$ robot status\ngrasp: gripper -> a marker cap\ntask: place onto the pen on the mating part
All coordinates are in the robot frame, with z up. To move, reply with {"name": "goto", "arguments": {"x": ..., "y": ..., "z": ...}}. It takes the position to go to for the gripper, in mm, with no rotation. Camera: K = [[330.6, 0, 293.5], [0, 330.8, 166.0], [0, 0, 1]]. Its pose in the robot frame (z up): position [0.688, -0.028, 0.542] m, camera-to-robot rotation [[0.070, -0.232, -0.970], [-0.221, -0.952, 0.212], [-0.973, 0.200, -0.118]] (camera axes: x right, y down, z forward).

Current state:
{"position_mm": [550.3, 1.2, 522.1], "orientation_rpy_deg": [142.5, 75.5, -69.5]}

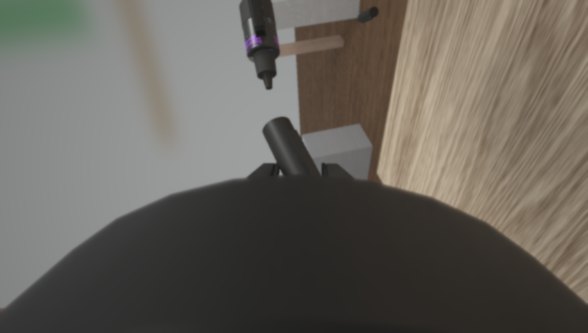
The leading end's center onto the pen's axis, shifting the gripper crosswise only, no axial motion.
{"name": "goto", "arguments": {"x": 552.0, "y": 1.2, "z": 522.5}}

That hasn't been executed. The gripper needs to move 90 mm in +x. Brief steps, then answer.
Now at [550.3, 1.2, 522.1]
Move by [90.0, 0.0, 0.0]
x: 550.3 + 90.0 = 640.3
y: 1.2 + 0.0 = 1.2
z: 522.1 + 0.0 = 522.1
=> {"name": "goto", "arguments": {"x": 640.3, "y": 1.2, "z": 522.1}}
